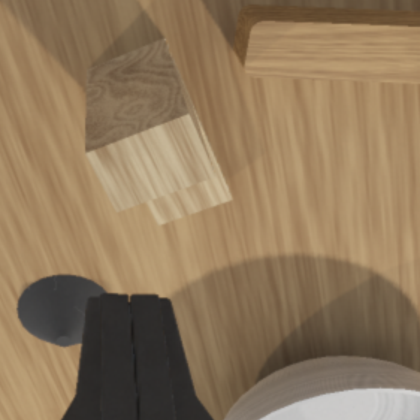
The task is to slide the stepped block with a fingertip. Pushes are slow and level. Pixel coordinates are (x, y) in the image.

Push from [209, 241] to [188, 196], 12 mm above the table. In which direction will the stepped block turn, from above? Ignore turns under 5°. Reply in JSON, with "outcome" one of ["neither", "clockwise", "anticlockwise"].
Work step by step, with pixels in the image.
In the image, it goes mostly up.
The center of mass is at [153, 131]. Projected to the push's height, it's at [149, 114].
The push's line passes through the center of mass.
Pushing up, through the center of mass, slides it with almost no turn.
Answer: {"outcome": "neither"}
